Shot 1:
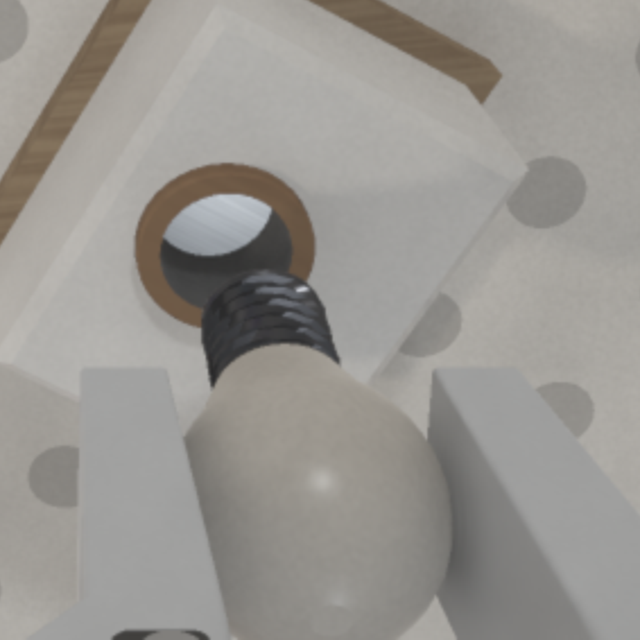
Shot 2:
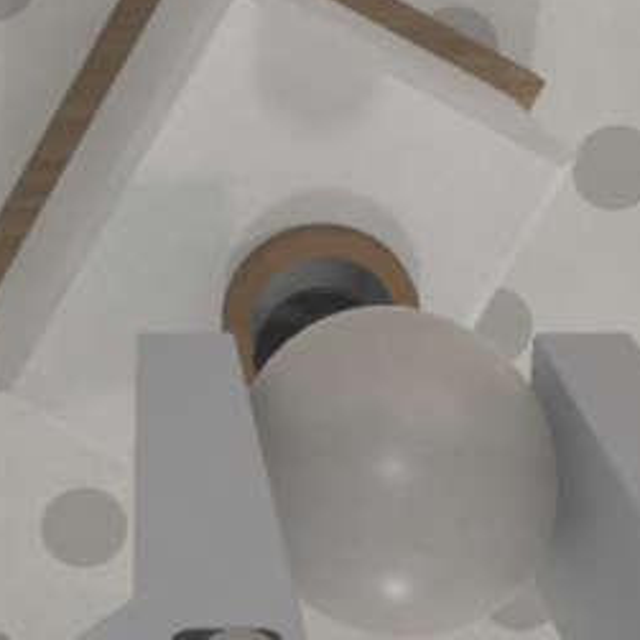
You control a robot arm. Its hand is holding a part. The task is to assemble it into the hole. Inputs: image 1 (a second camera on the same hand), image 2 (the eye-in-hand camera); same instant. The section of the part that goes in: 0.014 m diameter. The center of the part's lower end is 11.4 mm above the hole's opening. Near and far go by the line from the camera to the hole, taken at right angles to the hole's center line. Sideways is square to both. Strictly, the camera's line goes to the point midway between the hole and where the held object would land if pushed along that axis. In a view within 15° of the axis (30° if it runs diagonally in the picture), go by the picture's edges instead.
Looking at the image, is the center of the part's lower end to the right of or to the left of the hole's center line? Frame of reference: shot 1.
Right

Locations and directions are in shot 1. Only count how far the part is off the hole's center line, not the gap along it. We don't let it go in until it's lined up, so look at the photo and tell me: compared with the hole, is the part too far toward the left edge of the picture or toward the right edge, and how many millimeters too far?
Toward the right edge, 1.8 mm

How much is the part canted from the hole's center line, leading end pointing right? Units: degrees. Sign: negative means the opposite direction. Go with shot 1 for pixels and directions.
2.3

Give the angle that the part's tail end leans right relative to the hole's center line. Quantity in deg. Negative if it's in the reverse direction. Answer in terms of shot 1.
-2.3

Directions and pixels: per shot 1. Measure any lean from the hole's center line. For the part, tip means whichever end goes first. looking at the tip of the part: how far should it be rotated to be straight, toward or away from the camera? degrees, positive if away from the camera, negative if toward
+4.8°

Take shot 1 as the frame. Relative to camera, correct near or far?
Near
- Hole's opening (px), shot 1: (226, 254)
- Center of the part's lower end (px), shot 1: (261, 317)
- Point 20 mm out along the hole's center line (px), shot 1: (252, 346)
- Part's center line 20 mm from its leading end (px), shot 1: (289, 439)
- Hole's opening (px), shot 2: (323, 326)
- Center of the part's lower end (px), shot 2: (320, 353)
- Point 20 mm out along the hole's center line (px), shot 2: (362, 407)
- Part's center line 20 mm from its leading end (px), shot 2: (365, 424)
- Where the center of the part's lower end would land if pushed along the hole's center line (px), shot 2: (301, 310)
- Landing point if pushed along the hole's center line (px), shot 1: (246, 267)

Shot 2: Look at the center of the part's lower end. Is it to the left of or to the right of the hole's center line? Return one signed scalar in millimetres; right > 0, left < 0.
-1.5

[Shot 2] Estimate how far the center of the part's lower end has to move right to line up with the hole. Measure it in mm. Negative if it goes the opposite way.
1.5
